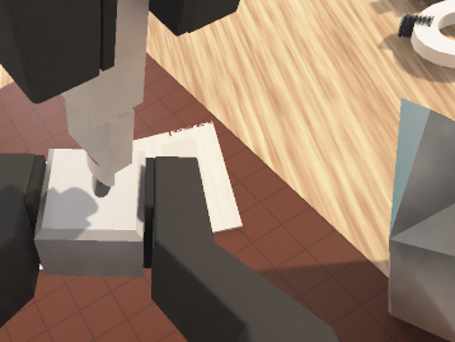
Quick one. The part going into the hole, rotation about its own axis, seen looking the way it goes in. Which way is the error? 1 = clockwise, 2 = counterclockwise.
2
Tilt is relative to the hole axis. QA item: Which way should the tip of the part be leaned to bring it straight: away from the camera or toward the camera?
The tip should be leaned 3° toward the camera.
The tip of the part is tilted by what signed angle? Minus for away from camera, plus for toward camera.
-3°
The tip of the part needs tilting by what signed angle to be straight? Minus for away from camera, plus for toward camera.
+3°
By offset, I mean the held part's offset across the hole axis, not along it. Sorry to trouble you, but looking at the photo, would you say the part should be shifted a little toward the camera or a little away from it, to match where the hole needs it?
away
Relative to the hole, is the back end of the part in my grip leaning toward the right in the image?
Yes
